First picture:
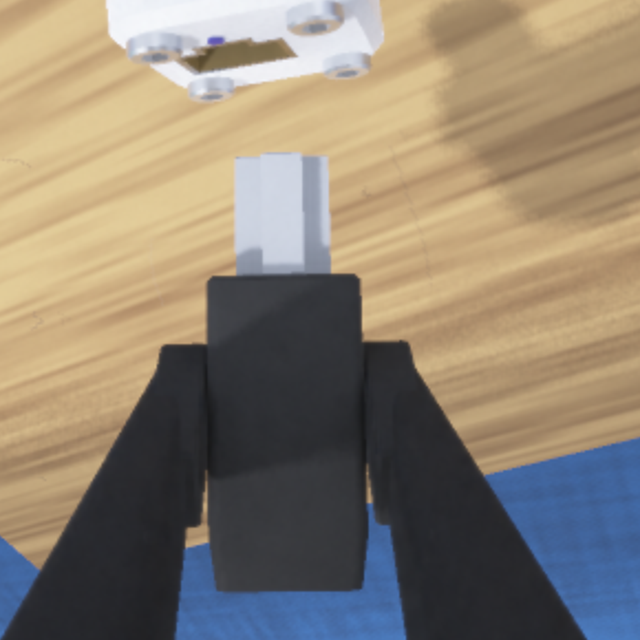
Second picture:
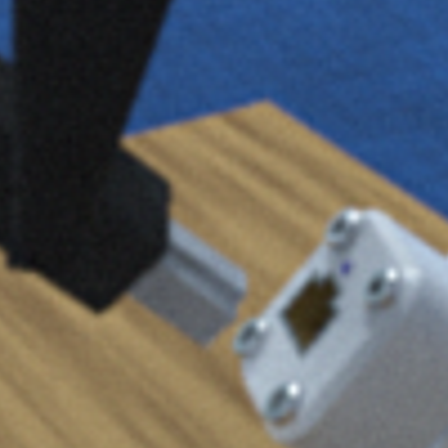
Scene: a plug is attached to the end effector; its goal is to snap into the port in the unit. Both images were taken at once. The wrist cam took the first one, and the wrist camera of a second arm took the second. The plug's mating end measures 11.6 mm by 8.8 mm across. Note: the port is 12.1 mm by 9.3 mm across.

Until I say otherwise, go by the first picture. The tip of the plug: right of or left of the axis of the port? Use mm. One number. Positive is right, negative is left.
4.2
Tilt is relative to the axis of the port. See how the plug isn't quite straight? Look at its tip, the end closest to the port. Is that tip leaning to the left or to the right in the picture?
Right
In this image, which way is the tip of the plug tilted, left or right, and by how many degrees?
Right, 5.3 degrees
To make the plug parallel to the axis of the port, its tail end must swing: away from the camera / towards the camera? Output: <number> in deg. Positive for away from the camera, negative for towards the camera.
0.6
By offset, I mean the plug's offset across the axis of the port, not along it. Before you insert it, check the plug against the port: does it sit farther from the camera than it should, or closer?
Farther
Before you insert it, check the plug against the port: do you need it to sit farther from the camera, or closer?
Closer
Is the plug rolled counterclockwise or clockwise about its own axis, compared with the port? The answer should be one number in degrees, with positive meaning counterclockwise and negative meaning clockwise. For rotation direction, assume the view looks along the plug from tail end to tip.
-13.3
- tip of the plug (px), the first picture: (281, 160)
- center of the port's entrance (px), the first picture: (236, 57)
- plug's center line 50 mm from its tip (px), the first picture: (288, 570)
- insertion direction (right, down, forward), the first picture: [-0.11, -0.98, 0.14]
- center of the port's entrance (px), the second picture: (309, 313)
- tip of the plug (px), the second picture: (221, 309)
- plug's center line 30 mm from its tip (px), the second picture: (47, 185)
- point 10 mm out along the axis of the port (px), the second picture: (256, 279)
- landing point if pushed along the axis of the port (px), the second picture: (290, 352)
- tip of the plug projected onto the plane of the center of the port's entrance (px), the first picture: (270, 64)
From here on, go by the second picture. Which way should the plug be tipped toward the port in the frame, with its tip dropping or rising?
rising
